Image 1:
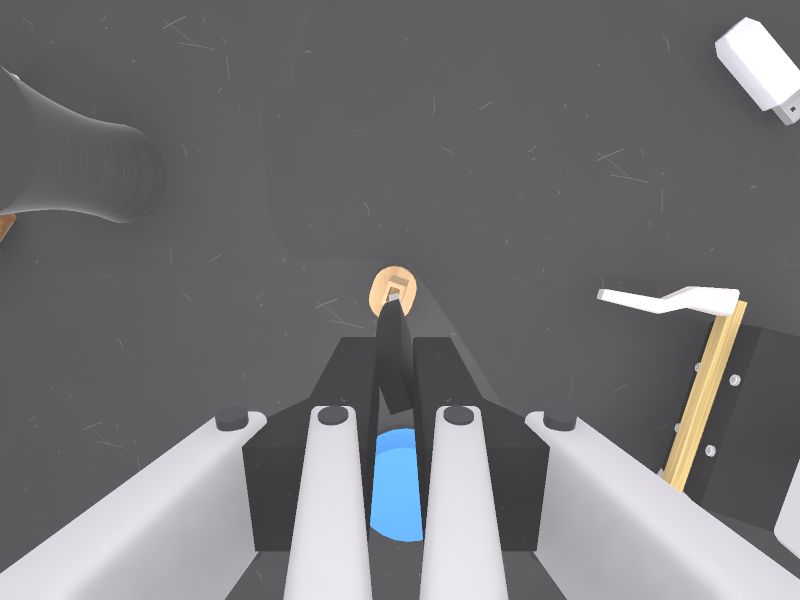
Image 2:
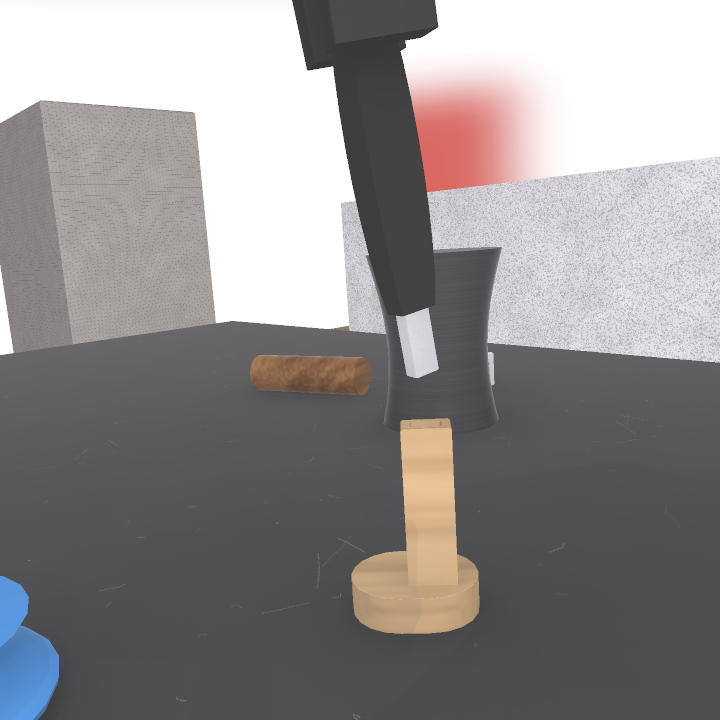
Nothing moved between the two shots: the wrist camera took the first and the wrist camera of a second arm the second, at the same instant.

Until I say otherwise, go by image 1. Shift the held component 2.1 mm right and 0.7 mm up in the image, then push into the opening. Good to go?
Not yet. That move goes the wrong way. Swing the held component's back end 4° left and 9° up in the image, pivoting on its tip. Roll it 37° clockwise, as seen from its back end. Shift the held component 2.1 mm left and 0.7 mm up in the image. Then push it straight in.
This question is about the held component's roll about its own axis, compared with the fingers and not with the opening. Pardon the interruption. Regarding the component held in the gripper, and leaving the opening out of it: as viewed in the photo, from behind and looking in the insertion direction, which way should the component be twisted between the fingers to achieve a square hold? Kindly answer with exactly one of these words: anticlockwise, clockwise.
clockwise
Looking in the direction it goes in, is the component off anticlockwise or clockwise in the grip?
anticlockwise
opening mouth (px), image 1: (392, 295)
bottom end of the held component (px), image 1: (395, 300)
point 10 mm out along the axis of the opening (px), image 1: (391, 298)
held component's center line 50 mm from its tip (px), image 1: (395, 348)
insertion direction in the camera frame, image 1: [0.07, -0.13, 0.99]
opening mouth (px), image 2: (425, 423)
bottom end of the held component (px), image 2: (422, 372)
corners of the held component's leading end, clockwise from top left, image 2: (406, 375), (428, 366), (439, 369), (417, 378)
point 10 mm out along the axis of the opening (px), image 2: (423, 380)
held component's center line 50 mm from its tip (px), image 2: (380, 136)
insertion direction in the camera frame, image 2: [0.06, 0.98, 0.17]
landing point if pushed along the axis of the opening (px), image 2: (425, 426)
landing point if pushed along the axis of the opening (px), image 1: (397, 297)
